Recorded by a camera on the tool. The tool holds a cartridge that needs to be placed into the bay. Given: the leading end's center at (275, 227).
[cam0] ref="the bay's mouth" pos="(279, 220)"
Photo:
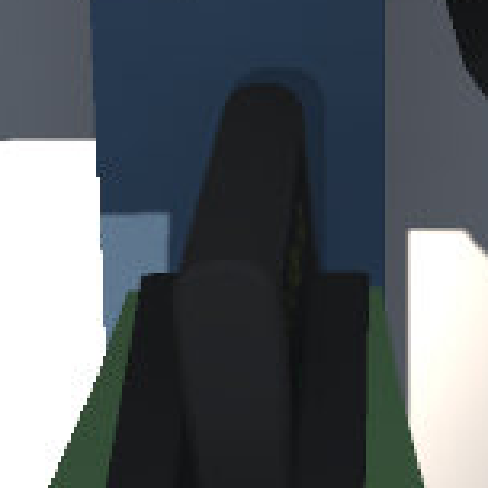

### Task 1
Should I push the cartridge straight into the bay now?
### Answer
Not yet. Twist the cartridge 5° clockwise, as seen from its rear end. Then push it straight in.
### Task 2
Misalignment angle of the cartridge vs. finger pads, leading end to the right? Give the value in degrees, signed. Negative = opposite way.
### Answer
0
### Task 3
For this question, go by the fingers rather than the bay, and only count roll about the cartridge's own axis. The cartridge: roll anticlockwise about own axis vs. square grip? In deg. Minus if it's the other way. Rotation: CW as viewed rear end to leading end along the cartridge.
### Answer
4
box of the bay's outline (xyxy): [234, 71, 322, 362]
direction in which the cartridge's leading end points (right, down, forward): [-0.02, -0.23, 0.97]
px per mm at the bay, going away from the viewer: 8.4
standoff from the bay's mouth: 0.0017 m
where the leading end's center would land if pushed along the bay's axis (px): (277, 220)
